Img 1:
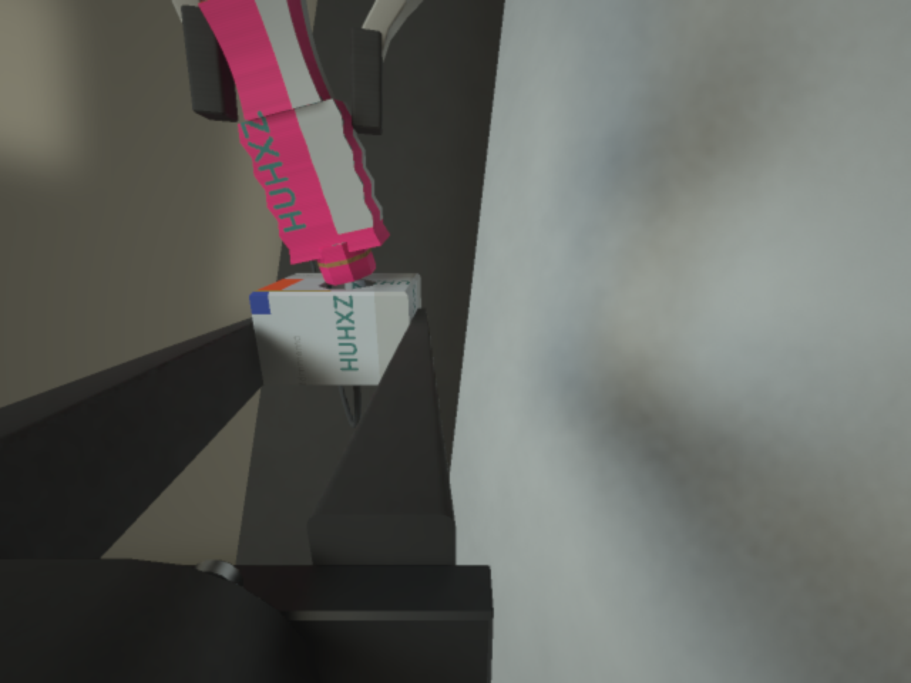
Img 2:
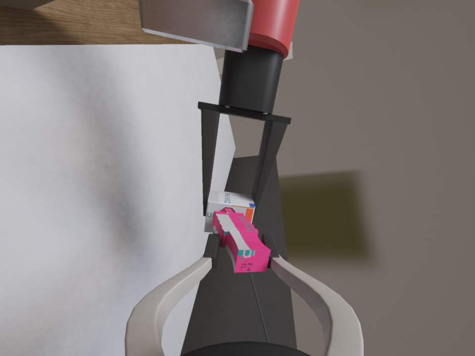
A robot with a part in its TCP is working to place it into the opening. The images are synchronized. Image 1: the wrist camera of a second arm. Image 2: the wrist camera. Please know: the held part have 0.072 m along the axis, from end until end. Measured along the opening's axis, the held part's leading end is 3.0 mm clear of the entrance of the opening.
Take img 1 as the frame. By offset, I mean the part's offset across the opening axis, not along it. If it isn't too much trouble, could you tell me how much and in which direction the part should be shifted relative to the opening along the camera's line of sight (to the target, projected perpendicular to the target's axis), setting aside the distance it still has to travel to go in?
2 mm away from the camera
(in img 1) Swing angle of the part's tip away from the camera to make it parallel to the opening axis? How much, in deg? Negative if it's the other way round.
-4.4
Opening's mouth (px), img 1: x=348, y=283
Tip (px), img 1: x=351, y=275
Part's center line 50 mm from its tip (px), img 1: x=290, y=102
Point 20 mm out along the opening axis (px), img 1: x=342, y=221
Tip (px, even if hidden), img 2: x=225, y=215
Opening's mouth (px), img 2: x=227, y=215
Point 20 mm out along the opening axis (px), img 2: x=227, y=226
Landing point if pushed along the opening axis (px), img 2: x=225, y=213
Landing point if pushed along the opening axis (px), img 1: x=352, y=284
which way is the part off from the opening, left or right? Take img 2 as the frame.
left
